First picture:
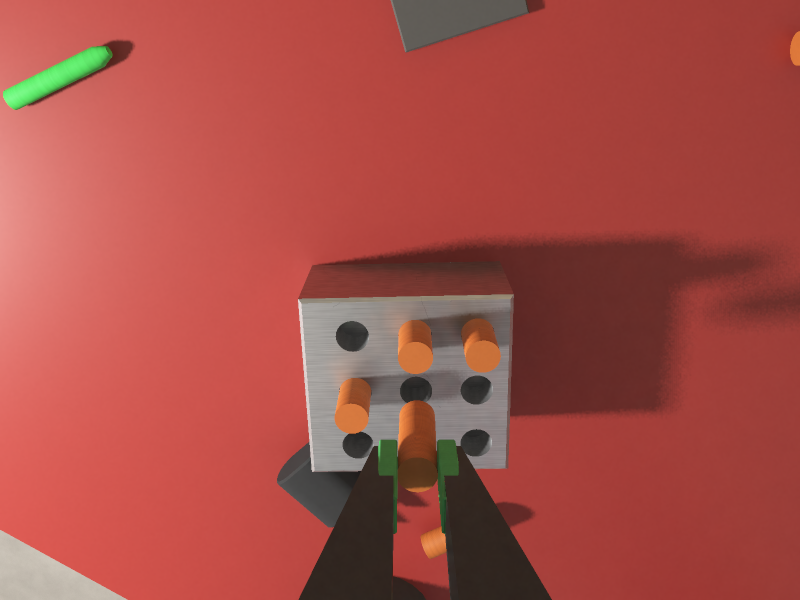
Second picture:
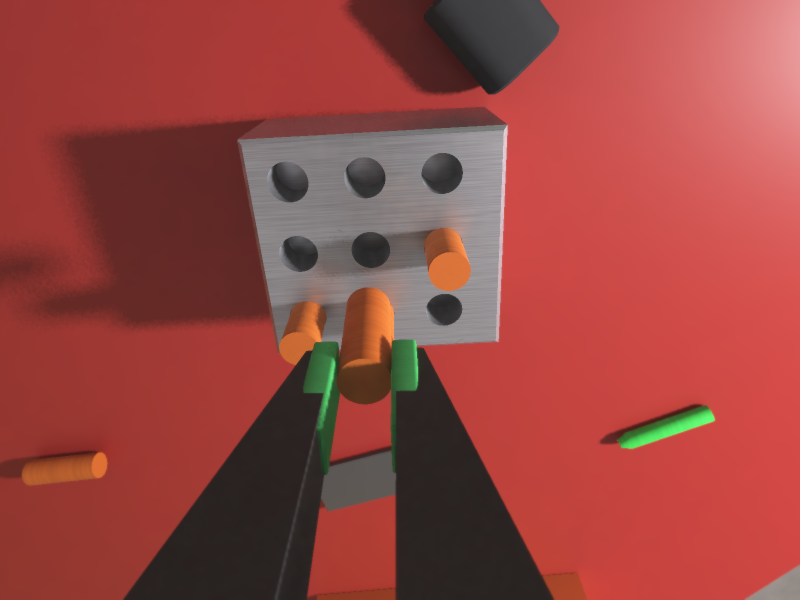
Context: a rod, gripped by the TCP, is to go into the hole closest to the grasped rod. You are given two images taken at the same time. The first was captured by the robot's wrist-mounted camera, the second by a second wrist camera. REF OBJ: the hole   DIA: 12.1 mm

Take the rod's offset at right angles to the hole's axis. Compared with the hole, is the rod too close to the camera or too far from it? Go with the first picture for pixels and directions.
Too close
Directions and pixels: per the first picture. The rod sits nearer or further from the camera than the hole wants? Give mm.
Nearer, 5 mm.
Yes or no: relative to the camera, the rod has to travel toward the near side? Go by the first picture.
No
